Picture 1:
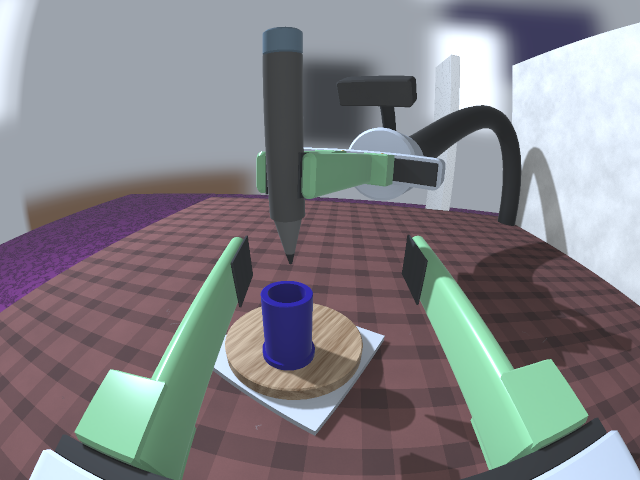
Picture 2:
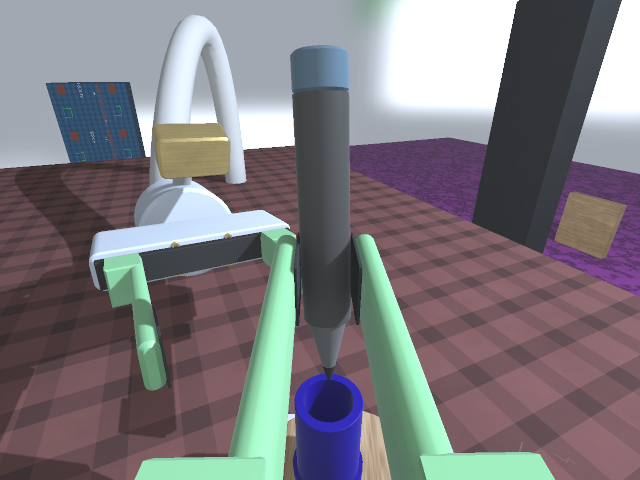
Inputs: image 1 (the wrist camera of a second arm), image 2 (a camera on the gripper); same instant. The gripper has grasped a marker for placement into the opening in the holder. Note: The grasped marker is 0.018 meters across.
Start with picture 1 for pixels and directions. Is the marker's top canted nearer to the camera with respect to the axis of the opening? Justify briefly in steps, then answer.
If it were straight, the marker would be seen about 66° from end-on
It's seen about 58° from end-on
Its top leans 66 - 58 = 8° nearer to the camera, so its bottom points further from the camera
Answer: yes

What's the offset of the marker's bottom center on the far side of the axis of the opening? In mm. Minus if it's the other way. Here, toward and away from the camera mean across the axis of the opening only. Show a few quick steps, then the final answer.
Picture 1: bottom at (290, 263), opening at (286, 292)
Picture 2: bottom at (329, 378), opening at (328, 399)
Let g be the gap along the axis, d the offset away from picture 1's camera, and s the offset to the right in picture 1
s ≈ 2.4 mm
In picture 1 it looks 16.2 mm out along the axis: 0.86 g + 0.51 d = 16.2
In picture 2 it looks 7.7 mm out along the axis: 0.64 g - 0.61 d - 0.47 s = 7.7
Solving: g = 16.9 mm, d = 3.3 mm
Answer: 3.3

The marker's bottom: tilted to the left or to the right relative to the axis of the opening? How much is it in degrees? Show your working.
Bottom at (290, 263)
50 mm back along its center line: (285, 174)
If it were straight, that would be at (291, 172)
The difference has a component of 5.8 px to the left
At about 2.02 px/mm, that's 5.8 / 2.02 = 2.9 mm
Its top leans asin(2.9 / 50) = 3° that way, so its bottom points to the right
Answer: right, 3°

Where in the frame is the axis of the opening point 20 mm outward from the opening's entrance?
(286, 260)

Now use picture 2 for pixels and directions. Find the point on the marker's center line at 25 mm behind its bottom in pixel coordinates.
(327, 324)

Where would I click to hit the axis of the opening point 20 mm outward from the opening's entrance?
(329, 365)

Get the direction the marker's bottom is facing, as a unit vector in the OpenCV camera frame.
[0.03, 0.96, 0.29]

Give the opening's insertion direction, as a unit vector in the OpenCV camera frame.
[0.00, 0.90, 0.43]

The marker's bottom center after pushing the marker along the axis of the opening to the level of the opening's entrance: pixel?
(328, 407)

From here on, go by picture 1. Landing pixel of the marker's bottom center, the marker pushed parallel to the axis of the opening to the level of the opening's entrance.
(291, 289)
